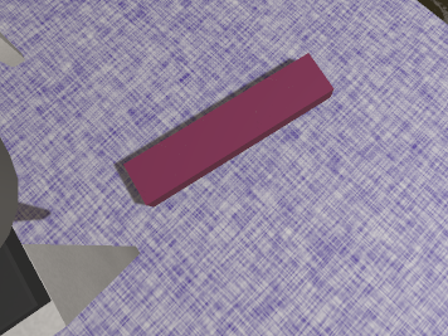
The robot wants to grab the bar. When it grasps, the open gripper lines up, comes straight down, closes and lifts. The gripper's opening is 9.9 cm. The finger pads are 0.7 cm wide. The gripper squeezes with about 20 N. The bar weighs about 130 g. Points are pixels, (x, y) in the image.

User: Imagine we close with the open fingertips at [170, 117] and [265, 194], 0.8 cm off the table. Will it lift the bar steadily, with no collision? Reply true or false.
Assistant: true
